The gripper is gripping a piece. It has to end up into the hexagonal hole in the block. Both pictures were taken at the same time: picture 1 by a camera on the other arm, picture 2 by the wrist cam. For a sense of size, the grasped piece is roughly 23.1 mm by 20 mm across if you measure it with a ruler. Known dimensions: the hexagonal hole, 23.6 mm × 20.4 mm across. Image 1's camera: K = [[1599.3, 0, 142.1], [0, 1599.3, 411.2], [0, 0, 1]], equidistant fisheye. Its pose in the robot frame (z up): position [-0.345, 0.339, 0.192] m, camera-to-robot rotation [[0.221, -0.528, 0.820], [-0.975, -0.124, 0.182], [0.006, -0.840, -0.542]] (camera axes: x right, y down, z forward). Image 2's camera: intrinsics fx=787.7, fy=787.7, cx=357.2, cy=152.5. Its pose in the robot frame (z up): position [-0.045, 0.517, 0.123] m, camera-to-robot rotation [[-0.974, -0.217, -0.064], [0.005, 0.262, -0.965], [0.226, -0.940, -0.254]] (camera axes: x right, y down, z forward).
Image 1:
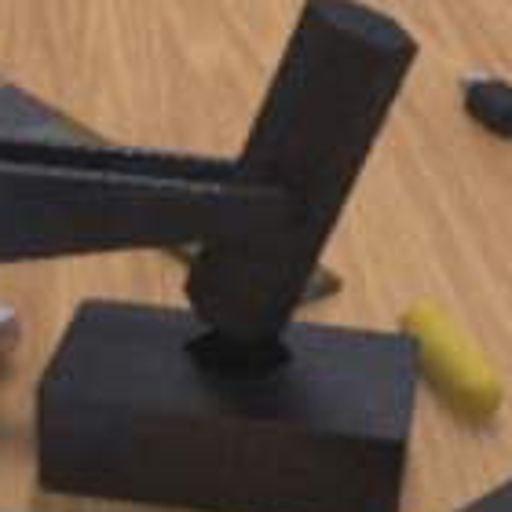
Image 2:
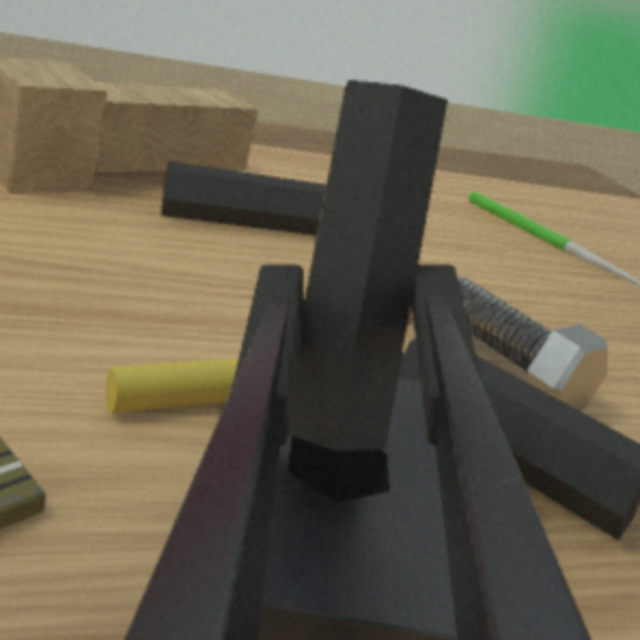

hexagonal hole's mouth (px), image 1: (238, 351)
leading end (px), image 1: (233, 310)
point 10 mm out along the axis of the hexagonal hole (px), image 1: (239, 309)
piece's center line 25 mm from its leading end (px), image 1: (278, 209)
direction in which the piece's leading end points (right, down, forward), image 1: [-0.33, 0.77, 0.55]
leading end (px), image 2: (332, 431)
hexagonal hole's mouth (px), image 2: (339, 462)
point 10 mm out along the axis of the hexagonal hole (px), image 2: (350, 419)
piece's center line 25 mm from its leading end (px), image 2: (355, 304)
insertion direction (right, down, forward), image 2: [-0.23, 0.94, 0.25]
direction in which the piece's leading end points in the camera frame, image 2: [-0.18, 0.98, -0.08]
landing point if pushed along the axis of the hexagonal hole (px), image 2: (323, 465)
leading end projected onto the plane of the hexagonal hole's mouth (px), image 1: (232, 342)
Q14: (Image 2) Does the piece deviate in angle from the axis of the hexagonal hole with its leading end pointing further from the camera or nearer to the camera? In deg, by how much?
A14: 19° nearer
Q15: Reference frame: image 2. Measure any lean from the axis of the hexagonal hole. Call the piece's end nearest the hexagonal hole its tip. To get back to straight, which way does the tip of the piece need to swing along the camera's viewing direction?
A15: Away from the camera
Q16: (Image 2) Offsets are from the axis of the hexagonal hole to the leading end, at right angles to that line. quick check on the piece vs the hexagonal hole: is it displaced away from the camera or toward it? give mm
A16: toward the camera, 2.2 mm
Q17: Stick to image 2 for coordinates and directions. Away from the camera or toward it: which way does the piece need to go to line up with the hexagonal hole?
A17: away
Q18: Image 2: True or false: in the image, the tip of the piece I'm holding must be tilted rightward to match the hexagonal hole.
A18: False
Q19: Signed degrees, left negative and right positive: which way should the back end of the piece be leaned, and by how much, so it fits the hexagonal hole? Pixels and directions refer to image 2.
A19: +4°
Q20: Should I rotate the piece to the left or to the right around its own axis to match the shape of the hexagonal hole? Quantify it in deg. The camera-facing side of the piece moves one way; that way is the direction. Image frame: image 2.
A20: 0°
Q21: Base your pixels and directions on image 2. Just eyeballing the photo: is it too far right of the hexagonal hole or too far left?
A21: It's too far left.
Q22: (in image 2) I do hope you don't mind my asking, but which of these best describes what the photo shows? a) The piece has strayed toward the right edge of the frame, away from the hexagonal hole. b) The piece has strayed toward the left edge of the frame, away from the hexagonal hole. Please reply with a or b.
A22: b
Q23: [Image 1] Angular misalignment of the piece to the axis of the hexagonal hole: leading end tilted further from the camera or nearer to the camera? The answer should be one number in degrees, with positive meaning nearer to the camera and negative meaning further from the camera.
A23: -1
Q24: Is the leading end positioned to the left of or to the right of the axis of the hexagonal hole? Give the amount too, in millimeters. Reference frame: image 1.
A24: 1.3 mm left
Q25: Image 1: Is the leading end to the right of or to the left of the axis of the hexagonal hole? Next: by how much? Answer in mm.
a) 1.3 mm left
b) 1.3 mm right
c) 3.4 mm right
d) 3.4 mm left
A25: a
